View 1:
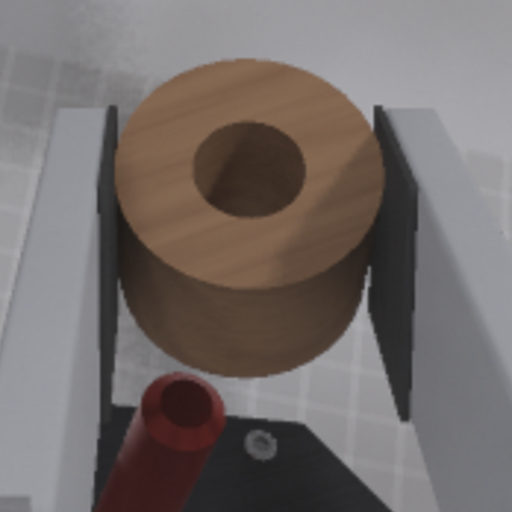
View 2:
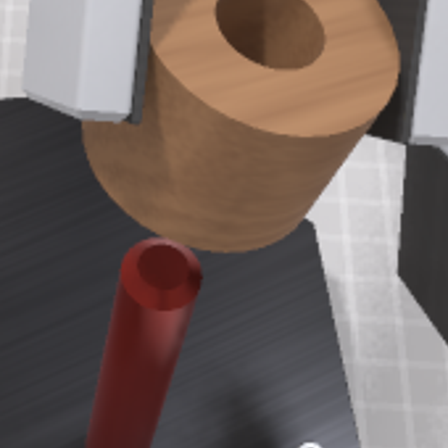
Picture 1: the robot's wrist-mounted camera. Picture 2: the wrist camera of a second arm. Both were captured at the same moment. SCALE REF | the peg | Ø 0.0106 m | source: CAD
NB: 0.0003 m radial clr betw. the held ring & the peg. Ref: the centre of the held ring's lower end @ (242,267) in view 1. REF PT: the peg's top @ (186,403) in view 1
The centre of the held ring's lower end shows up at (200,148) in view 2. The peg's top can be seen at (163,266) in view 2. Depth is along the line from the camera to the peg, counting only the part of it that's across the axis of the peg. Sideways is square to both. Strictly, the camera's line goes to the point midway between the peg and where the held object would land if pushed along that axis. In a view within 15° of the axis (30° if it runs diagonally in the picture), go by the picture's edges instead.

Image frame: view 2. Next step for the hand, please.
Swing the held ring's top 10° to the left and 6° nearer to the camera, pivoting on its leading end. Move the held ring 0.7 mm to the left and 1.4 mm further from the camera. Then guide it straight on.
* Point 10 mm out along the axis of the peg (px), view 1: (204,366)
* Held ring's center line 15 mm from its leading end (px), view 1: (247,198)
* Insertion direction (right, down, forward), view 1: [-0.20, 0.56, 0.81]
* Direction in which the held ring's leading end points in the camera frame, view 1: [0.00, 0.53, 0.85]
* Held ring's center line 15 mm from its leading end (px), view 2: (249,61)
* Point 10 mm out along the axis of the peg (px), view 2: (173,228)
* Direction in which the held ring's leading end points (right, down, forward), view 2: [-0.24, 0.58, 0.78]
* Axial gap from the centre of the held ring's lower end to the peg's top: 30.4 mm
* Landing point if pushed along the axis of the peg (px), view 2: (166,277)
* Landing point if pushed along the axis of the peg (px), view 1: (185,392)
